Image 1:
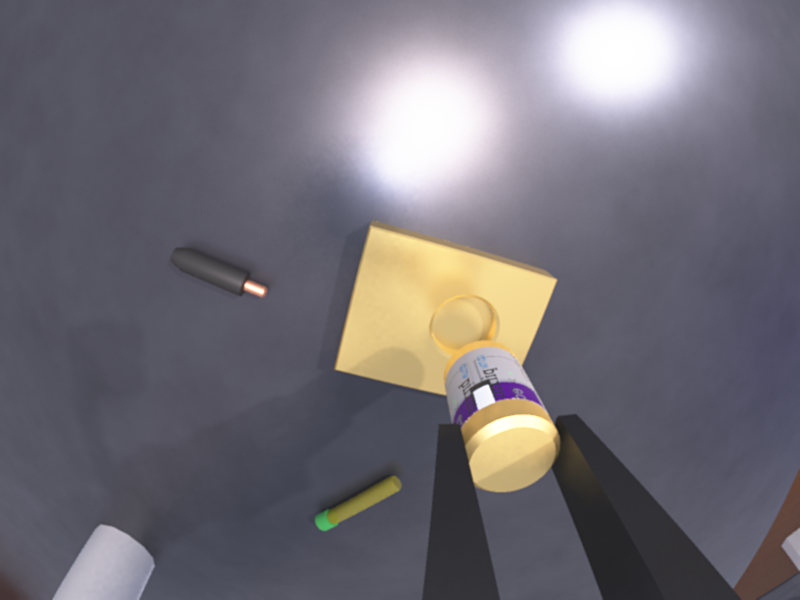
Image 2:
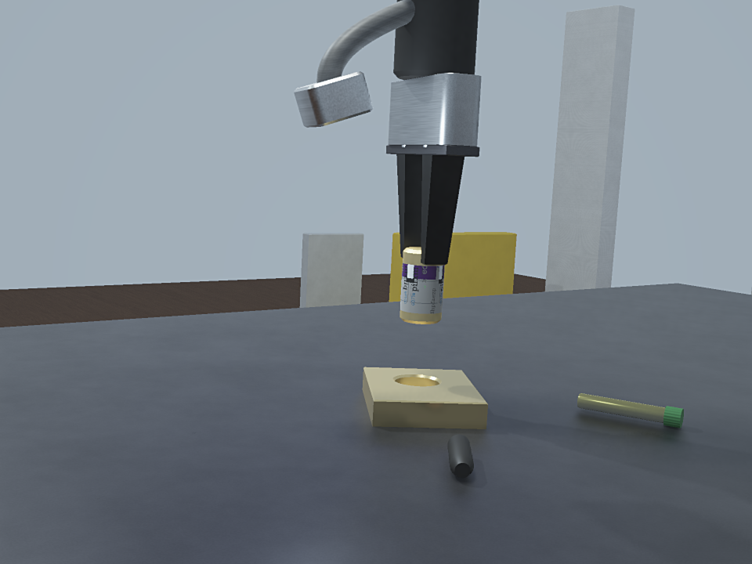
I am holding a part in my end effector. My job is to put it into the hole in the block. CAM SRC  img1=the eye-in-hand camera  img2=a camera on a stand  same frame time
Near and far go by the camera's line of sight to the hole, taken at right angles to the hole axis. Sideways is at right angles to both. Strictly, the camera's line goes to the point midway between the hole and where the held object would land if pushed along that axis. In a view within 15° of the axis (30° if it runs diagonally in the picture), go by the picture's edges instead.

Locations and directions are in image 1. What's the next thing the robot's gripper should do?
It's lined up and straight, so slide it straight in.
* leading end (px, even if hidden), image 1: [480, 372]
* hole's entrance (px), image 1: [464, 328]
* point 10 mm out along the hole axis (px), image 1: [468, 338]
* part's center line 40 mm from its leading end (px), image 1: [506, 443]
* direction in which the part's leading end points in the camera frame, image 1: [-0.01, -0.33, 0.94]
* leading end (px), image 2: [420, 320]
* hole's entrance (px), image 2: [417, 380]
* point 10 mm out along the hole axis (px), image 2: [418, 365]
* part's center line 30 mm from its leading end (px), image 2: [422, 275]
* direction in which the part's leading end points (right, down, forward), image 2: [-0.05, 0.99, 0.13]
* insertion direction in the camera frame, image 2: [-0.05, 0.99, 0.13]
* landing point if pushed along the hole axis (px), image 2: [416, 380]
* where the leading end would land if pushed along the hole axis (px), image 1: [464, 327]

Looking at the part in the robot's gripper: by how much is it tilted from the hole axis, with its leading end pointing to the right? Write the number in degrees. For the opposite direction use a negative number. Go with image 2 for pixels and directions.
0

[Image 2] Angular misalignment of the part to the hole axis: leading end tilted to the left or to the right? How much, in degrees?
0 deg
